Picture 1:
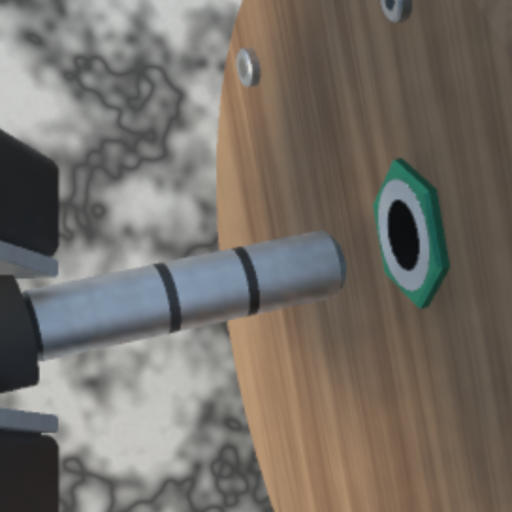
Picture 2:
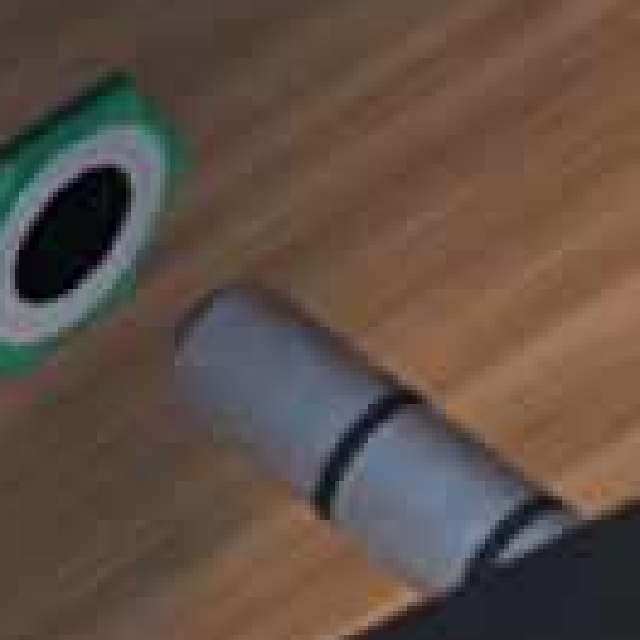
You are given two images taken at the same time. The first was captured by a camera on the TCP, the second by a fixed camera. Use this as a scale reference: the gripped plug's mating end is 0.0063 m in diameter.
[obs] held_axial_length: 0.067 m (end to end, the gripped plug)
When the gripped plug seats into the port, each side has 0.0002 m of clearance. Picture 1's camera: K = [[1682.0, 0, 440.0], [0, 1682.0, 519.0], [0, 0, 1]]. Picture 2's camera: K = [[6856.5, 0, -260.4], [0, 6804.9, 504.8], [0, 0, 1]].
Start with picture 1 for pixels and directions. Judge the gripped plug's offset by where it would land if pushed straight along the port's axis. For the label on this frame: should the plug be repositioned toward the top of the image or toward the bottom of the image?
Top
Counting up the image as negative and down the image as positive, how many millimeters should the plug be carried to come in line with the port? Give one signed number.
-1.3 mm
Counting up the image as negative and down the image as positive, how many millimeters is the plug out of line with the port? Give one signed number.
+1.3 mm
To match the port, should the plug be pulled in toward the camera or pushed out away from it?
Pulled in
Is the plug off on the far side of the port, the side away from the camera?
Yes
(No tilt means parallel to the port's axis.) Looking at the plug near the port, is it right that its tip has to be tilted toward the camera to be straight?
No
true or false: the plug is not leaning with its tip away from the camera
true
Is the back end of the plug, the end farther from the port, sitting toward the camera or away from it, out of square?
Away from it
